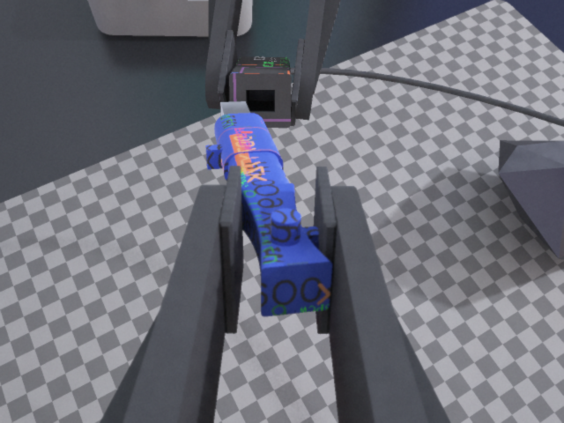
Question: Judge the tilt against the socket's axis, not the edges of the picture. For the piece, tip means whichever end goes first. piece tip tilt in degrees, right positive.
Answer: -11
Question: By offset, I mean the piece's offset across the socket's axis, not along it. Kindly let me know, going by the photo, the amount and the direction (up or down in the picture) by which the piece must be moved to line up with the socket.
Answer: Up, 2.1 mm
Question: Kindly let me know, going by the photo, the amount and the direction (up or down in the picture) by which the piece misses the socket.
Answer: Down, 2.1 mm
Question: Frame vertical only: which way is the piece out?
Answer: Toward the bottom
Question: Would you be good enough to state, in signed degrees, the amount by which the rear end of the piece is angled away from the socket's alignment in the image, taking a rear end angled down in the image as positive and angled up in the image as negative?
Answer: +6°
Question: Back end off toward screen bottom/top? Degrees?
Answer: Toward screen bottom, 6°
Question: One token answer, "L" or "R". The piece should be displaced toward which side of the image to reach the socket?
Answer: R
